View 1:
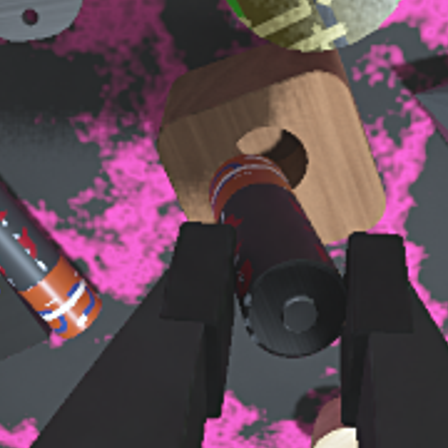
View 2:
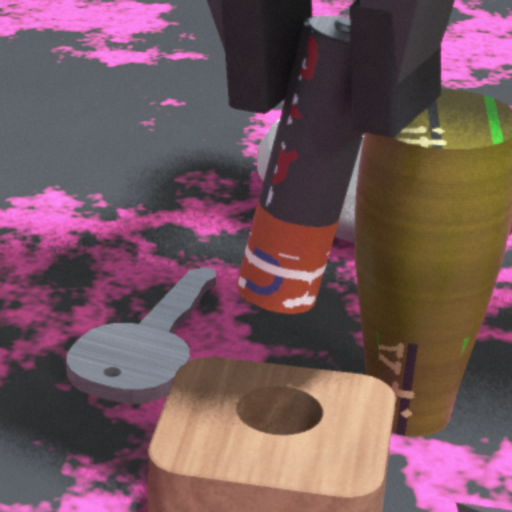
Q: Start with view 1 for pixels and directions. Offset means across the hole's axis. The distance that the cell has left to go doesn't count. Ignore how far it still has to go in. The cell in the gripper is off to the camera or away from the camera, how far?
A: To the camera, 4 mm.
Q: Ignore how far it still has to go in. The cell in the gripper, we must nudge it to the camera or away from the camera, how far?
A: Away from the camera, 4 mm.
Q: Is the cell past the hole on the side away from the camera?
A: No
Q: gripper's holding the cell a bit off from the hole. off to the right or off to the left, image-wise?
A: to the left
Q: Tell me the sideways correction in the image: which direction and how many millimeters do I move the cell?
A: Right, 4 mm
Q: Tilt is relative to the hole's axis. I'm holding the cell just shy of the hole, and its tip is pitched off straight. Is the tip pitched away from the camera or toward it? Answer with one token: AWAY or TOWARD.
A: AWAY
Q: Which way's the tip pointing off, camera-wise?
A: Away from the camera.
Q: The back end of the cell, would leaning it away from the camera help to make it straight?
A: Yes
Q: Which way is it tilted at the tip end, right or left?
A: left
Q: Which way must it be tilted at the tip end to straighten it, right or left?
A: right
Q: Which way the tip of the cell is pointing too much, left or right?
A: It points too much to the left.
